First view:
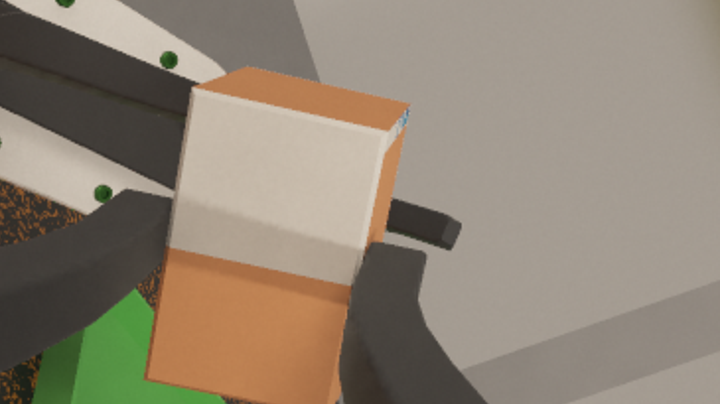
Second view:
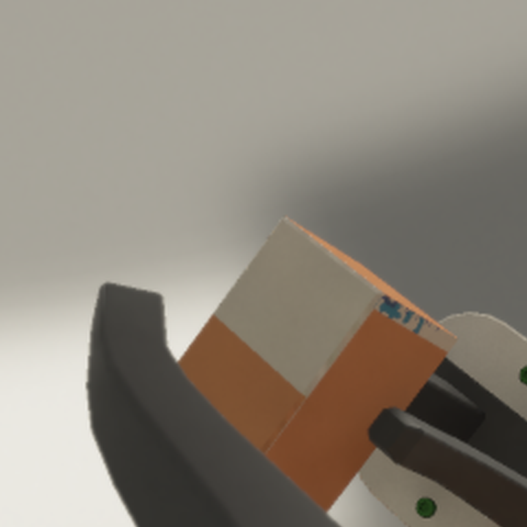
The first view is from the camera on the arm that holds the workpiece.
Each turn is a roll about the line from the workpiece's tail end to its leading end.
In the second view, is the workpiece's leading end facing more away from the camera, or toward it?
Toward
